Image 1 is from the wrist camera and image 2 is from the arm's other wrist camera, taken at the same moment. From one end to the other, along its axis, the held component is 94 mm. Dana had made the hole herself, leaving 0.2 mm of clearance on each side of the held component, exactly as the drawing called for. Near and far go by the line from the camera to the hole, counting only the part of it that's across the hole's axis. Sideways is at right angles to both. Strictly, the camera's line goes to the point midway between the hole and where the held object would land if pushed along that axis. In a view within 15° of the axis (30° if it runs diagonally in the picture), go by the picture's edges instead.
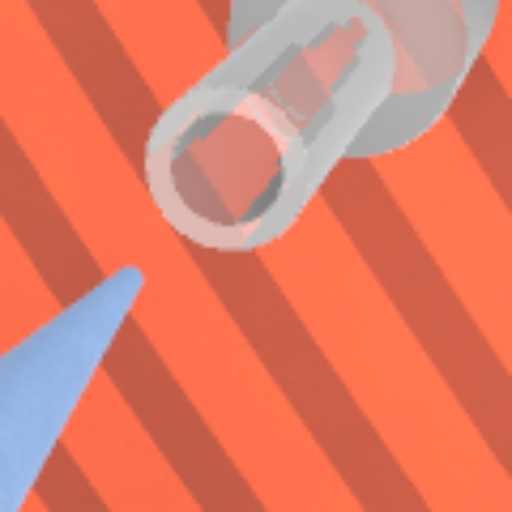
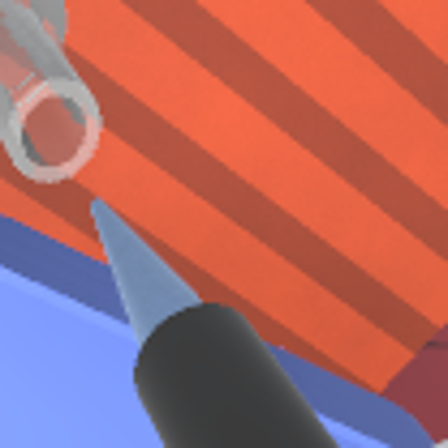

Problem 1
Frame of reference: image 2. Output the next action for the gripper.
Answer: It's lined up and straight, so slide it straight in.
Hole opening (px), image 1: x=226, y=169
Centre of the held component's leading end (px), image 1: x=130, y=278
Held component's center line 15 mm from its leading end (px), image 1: x=64, y=353
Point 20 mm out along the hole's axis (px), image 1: x=164, y=238
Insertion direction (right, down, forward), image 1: [-0.01, -0.21, 0.98]
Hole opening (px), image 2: x=53, y=131
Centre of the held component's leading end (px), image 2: x=96, y=205
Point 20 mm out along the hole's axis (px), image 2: x=82, y=178
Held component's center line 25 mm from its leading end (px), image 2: x=144, y=282
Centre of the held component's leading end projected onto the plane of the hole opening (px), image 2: x=52, y=132
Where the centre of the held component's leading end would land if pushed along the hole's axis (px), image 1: x=228, y=169
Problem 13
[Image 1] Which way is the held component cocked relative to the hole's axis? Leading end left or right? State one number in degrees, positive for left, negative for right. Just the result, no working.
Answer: 0
